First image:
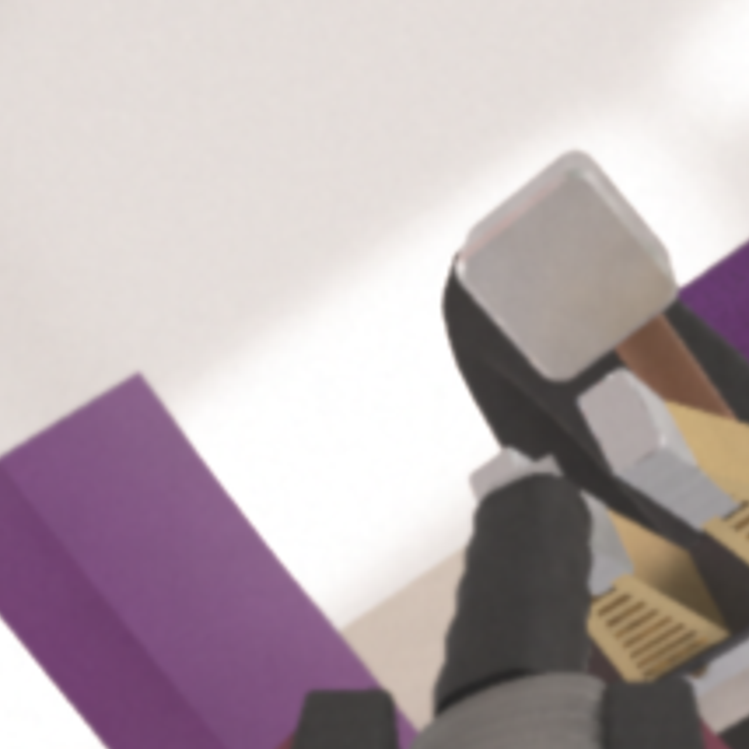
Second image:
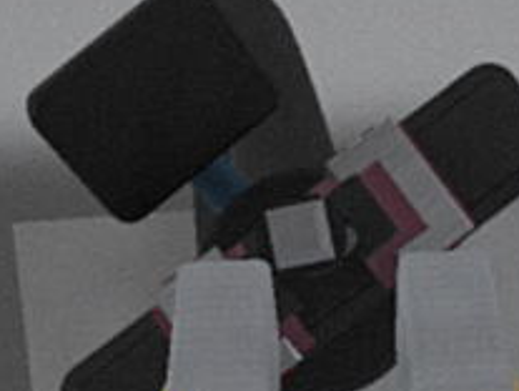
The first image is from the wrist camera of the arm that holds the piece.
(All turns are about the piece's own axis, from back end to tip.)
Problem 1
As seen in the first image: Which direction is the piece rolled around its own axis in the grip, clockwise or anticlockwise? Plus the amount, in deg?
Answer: 25 deg anticlockwise
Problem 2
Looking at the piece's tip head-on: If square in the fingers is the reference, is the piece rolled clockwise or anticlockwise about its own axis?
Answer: Clockwise
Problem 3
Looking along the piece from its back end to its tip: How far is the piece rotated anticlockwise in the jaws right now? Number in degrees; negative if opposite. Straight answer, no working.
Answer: 25
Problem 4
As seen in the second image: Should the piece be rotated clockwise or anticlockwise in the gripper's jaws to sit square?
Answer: Anticlockwise
